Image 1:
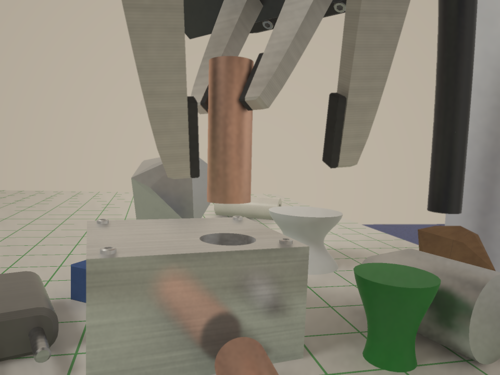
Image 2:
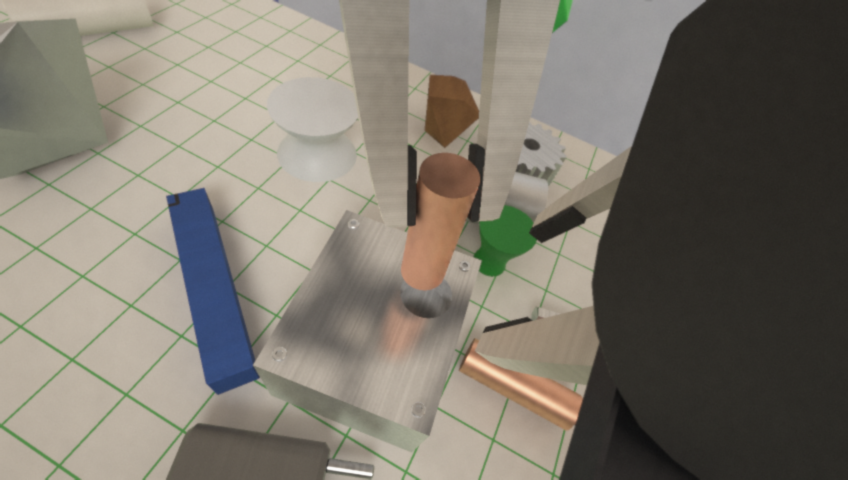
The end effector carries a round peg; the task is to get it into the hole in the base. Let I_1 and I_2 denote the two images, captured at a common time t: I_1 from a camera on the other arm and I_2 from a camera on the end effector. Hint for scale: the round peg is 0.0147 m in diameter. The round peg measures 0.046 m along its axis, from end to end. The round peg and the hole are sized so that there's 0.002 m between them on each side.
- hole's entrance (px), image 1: [227, 238]
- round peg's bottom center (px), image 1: [228, 201]
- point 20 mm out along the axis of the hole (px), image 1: [230, 178]
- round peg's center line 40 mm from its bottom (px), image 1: [230, 80]
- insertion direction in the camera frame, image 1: [-0.04, 1.00, 0.09]
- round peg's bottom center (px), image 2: [423, 270]
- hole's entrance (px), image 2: [426, 293]
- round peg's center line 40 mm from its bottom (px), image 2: [445, 191]
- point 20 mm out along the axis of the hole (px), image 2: [437, 265]
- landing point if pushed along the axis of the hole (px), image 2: [417, 287]
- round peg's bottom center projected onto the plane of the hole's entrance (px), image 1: [227, 236]
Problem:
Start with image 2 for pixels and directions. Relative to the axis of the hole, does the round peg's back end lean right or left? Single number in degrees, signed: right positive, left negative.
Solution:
-1
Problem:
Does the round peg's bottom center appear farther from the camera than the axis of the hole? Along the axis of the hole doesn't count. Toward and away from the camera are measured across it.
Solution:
yes
